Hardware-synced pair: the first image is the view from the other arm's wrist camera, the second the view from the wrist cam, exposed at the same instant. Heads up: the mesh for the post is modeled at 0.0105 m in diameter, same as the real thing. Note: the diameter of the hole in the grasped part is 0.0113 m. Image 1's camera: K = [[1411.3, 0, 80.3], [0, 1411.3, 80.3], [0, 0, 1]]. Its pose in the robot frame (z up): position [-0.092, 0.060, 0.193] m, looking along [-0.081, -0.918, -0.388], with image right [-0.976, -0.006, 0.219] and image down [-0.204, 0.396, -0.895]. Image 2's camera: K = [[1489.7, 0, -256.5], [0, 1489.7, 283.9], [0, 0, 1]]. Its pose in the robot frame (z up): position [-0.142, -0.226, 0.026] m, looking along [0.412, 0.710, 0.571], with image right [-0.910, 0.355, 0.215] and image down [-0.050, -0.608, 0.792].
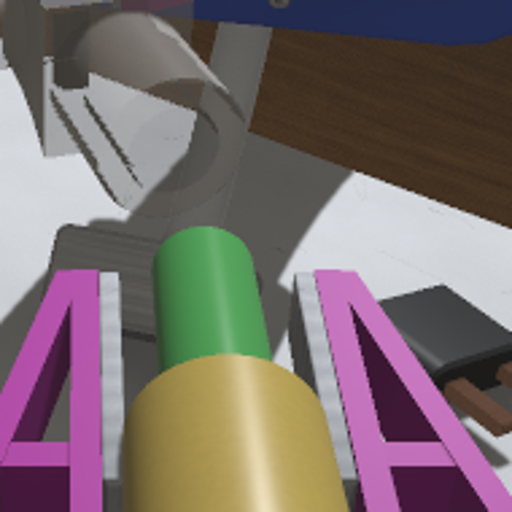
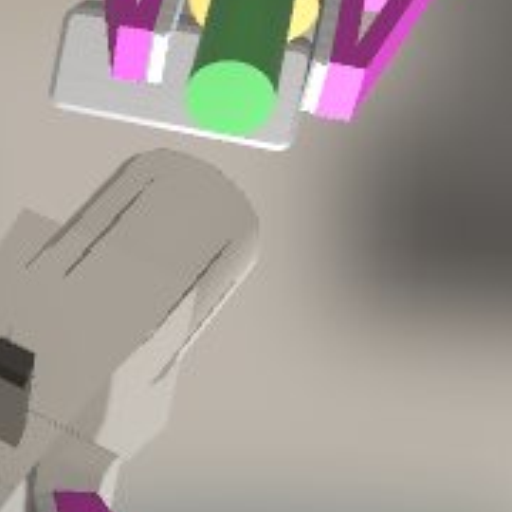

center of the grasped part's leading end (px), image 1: (174, 150)
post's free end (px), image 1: (202, 270)
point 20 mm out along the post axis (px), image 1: (190, 179)
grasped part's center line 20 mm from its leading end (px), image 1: (116, 73)
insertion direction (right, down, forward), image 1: [-0.01, 0.40, -0.91]
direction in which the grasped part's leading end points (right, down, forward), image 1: [0.31, 0.45, -0.84]
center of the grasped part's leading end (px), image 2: (183, 218)
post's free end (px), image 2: (229, 98)
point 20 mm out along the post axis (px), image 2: (207, 194)
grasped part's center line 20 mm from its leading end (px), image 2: (93, 322)
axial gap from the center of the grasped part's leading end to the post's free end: 20.8 mm
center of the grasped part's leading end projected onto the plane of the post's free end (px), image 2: (208, 118)
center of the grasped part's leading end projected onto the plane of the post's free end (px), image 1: (184, 242)

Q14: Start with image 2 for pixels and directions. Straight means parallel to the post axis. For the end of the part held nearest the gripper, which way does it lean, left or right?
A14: left

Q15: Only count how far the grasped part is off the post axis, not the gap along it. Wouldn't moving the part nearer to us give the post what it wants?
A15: Yes

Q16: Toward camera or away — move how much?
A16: 3.3 mm toward the camera.

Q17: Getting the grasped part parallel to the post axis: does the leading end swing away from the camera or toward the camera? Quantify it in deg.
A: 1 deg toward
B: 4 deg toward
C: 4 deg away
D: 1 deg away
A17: C
